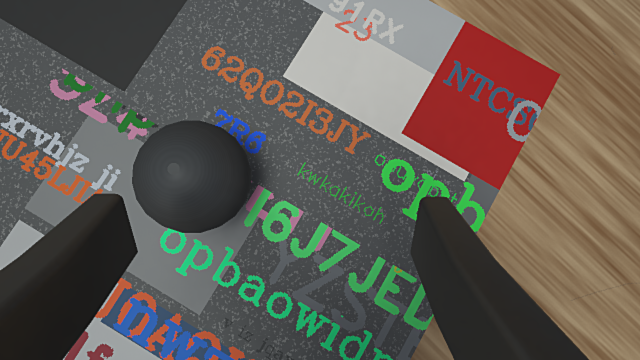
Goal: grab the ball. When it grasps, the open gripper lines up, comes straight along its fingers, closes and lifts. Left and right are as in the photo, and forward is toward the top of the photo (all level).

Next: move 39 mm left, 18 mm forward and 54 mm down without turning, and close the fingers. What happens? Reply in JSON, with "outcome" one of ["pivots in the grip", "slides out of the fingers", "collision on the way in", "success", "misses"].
{"outcome": "success"}
